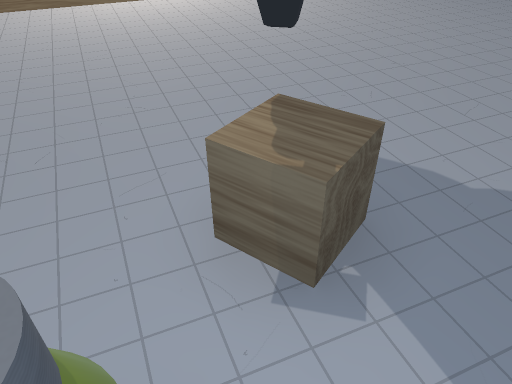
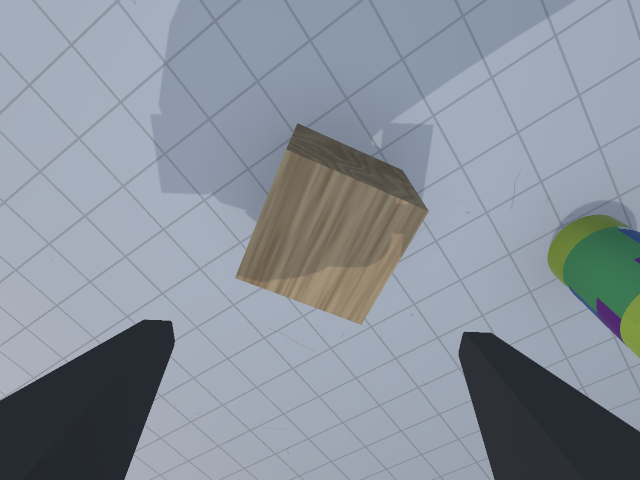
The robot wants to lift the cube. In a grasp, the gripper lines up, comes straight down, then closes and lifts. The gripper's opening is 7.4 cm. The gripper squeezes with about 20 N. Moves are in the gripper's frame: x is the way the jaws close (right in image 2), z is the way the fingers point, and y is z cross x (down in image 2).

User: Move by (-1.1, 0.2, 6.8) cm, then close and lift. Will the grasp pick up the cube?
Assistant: No.

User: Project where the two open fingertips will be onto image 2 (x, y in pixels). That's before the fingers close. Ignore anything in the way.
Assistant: (206, 230) and (384, 236)

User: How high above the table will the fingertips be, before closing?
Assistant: 3.6 cm
